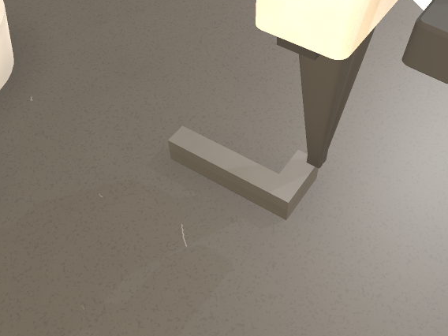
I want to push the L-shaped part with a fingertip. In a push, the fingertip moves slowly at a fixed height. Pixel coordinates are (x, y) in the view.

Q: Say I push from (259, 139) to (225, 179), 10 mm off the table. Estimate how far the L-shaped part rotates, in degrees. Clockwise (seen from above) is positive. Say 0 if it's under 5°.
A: -22
